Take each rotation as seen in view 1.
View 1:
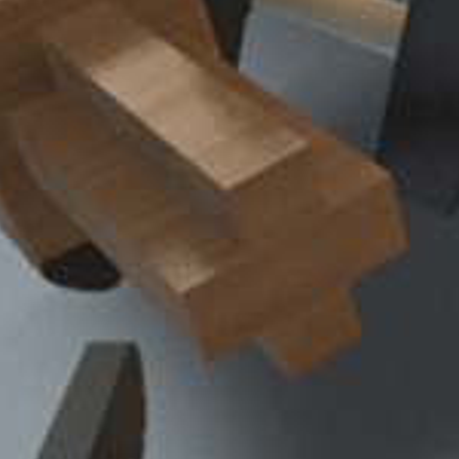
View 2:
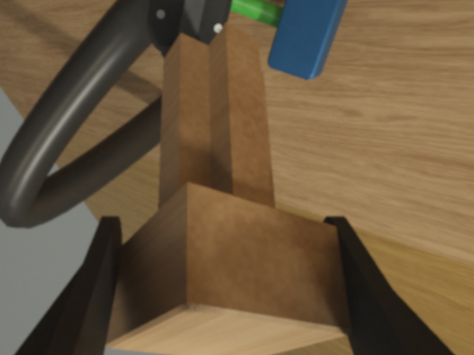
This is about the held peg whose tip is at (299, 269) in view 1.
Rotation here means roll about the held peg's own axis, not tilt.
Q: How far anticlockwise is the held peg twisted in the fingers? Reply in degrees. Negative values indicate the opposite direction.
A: 29.6
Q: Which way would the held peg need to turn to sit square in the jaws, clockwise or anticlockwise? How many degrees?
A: 29.6° clockwise
